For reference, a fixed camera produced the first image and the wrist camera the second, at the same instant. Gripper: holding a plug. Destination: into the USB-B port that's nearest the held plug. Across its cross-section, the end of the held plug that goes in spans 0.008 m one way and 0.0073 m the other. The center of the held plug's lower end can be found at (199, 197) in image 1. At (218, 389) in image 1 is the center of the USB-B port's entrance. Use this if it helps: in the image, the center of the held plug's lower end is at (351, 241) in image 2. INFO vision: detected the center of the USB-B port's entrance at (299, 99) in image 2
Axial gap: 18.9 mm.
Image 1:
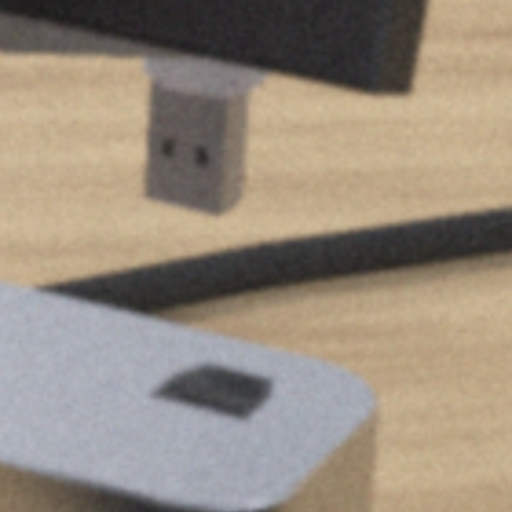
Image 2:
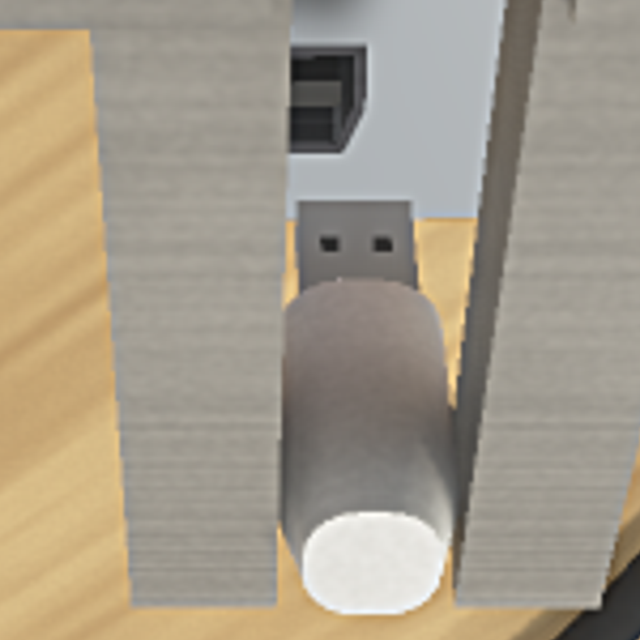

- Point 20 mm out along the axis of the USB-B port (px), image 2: (312, 247)

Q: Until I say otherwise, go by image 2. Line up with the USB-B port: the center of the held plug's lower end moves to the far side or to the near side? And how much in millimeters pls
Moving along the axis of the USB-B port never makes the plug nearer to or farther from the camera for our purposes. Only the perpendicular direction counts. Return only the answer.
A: 0.5 mm to the near side

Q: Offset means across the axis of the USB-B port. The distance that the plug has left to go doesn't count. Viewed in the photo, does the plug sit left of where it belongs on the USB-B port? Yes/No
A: No

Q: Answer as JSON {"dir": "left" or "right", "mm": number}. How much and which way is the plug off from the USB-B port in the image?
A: {"dir": "right", "mm": 2.8}
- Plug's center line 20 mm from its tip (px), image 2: (362, 417)

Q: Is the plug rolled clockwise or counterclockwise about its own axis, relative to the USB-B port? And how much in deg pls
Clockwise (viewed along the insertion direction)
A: 0.0 deg

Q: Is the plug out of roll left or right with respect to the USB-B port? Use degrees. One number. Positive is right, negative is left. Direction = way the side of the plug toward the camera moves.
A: 0.0
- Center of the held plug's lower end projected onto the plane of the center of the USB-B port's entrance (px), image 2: (336, 101)
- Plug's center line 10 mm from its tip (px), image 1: (205, 96)
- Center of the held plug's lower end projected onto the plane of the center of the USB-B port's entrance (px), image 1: (193, 381)

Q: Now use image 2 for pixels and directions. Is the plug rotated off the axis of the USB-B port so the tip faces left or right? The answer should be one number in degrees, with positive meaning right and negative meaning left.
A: 1.5

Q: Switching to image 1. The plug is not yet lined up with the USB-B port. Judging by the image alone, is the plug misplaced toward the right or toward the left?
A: Toward the left
